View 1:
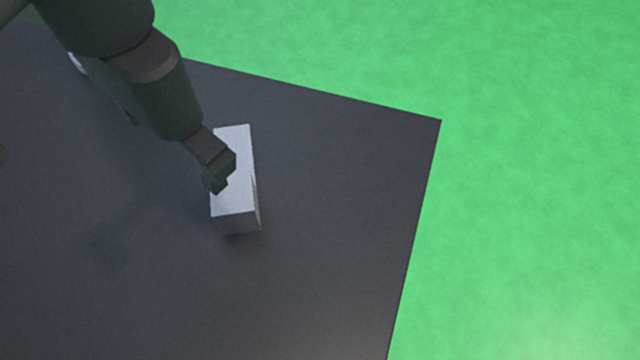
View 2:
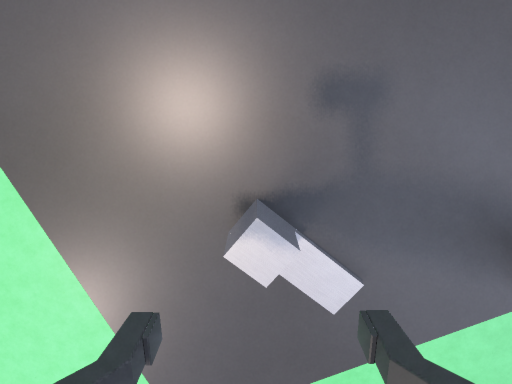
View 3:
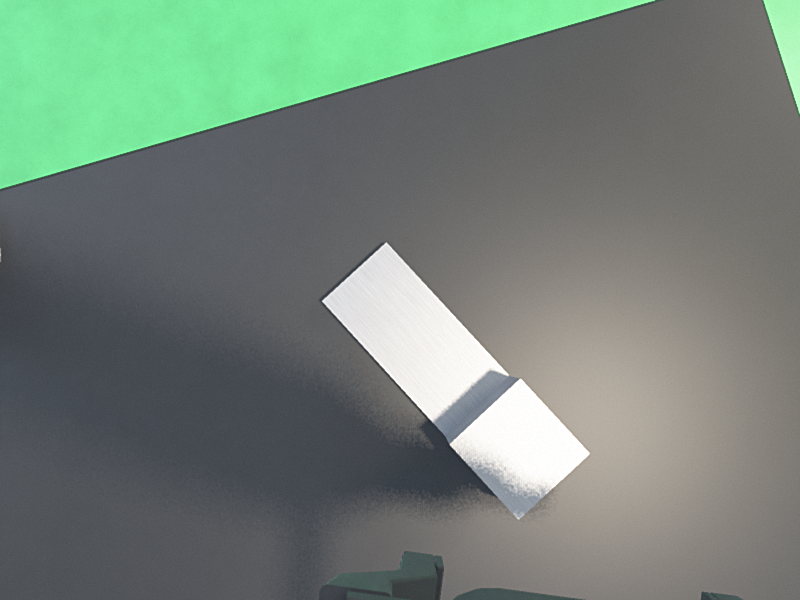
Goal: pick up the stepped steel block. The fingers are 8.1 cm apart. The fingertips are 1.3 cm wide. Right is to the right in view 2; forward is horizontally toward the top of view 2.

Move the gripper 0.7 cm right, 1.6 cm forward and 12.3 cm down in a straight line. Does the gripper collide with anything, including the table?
No
